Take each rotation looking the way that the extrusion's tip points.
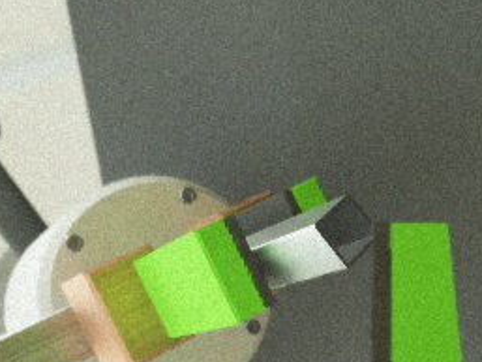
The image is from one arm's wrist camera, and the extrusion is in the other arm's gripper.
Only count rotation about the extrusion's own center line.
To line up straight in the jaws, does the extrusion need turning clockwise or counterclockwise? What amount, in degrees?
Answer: 15 degrees counterclockwise
